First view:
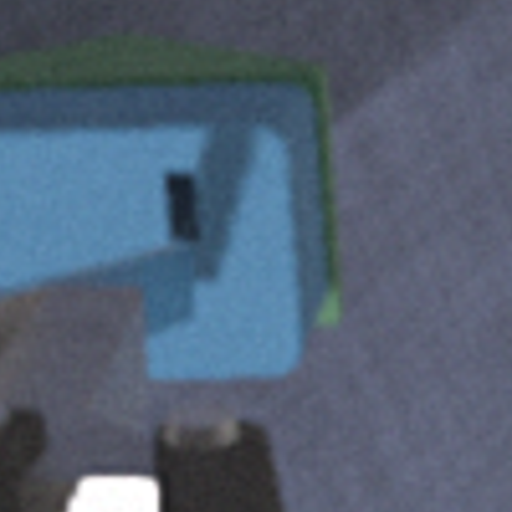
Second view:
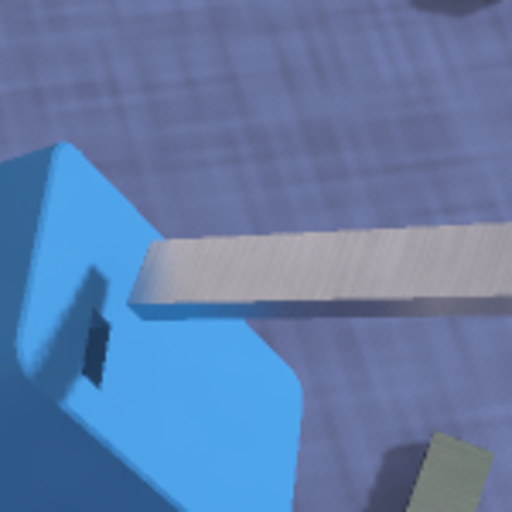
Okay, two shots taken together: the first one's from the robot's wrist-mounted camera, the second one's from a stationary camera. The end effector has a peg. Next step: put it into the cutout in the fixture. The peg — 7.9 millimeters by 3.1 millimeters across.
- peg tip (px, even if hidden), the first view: (182, 281)
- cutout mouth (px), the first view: (181, 207)
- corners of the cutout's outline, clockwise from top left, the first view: (162, 171), (194, 170), (200, 242), (169, 243)
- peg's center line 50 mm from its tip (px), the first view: (57, 323)
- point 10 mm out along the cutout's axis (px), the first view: (163, 231)
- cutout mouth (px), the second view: (96, 348)
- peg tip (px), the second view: (142, 280)
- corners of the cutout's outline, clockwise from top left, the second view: (93, 307), (111, 324), (100, 390), (81, 373)
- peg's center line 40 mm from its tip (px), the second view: (497, 269)
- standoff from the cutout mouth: 4.7 mm
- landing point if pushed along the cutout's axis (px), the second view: (104, 290)
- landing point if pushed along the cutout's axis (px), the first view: (190, 268)
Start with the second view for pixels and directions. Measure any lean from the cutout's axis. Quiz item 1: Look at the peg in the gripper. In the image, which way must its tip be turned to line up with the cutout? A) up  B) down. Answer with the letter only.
B
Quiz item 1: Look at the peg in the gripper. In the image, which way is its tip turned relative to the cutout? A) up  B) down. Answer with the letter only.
A
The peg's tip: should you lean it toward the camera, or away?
toward
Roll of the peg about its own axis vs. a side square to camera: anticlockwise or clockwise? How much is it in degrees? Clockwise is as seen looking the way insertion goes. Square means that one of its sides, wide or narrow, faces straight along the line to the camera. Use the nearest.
clockwise, 35°
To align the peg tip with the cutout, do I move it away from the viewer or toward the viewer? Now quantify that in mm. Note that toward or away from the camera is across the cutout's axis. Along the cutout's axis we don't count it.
toward, 4.3 mm
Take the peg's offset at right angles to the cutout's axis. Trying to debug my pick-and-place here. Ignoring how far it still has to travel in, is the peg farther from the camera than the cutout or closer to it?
Farther
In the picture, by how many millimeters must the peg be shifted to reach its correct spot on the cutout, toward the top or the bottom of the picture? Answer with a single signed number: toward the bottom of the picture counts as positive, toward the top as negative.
+5.7 mm
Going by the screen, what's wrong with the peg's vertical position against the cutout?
It's high
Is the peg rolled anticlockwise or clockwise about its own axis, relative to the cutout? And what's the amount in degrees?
clockwise, 2°
